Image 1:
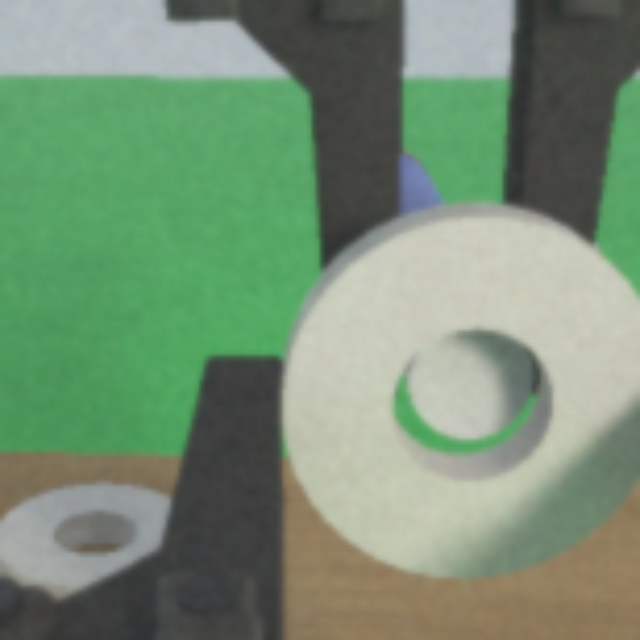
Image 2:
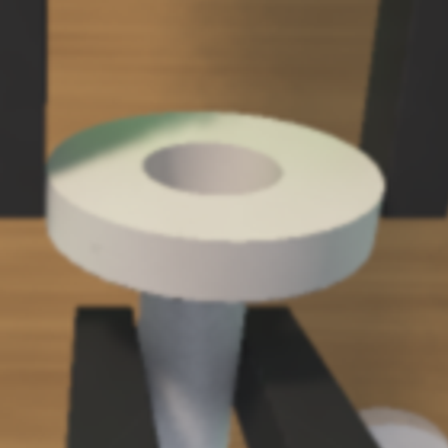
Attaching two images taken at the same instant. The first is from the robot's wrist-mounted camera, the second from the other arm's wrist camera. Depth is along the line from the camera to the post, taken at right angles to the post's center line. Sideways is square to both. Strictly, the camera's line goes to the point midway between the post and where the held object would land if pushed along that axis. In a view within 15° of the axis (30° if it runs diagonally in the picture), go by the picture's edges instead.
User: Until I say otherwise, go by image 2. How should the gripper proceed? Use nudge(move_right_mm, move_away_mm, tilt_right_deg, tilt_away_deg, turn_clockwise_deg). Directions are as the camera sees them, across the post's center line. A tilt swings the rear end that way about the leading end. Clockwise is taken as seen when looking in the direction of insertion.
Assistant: nudge(-0.8, -0.3, 0, 0, 0)
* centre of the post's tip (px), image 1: (471, 381)
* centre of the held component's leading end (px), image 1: (462, 383)
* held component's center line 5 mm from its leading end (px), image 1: (469, 399)
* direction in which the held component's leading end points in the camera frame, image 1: [0.01, -0.35, 0.94]
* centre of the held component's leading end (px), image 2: (206, 224)
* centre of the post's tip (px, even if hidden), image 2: (198, 227)
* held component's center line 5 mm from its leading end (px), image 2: (210, 184)
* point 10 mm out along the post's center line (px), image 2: (206, 144)
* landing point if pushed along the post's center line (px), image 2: (206, 226)
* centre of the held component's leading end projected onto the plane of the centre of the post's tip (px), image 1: (462, 382)
